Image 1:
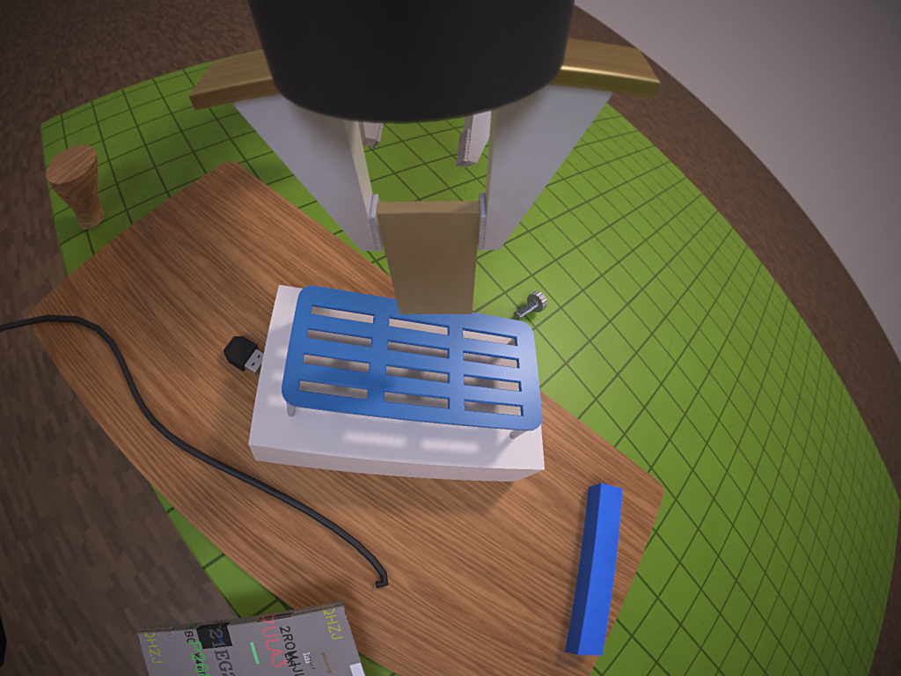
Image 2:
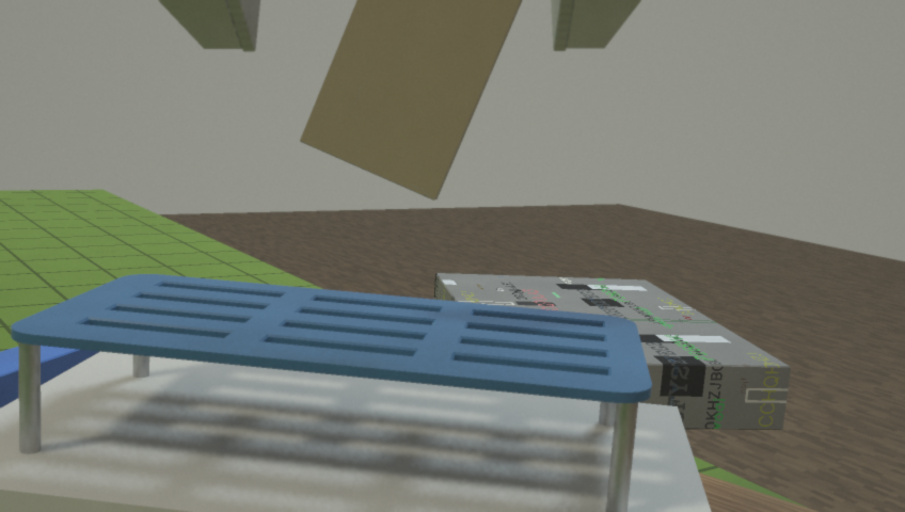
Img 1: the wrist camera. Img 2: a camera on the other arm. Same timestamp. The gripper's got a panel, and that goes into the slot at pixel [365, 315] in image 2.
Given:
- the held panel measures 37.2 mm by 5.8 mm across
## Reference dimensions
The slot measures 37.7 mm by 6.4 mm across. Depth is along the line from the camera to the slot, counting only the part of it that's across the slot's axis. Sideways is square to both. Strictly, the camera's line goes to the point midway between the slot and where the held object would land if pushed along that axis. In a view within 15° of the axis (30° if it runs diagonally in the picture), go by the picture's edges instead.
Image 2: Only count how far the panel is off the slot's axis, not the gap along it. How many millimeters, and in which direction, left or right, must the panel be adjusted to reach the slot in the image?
1.1 mm, right
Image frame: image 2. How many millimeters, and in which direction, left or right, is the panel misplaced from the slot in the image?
1.1 mm, left
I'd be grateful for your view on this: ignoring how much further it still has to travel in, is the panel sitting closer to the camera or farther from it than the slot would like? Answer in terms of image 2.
closer
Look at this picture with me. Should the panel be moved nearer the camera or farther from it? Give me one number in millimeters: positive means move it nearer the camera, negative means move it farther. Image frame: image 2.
-17.9 mm
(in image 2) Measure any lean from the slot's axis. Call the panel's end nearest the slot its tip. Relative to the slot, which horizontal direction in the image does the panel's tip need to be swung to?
Right
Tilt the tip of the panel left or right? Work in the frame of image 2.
Right
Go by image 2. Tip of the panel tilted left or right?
Left
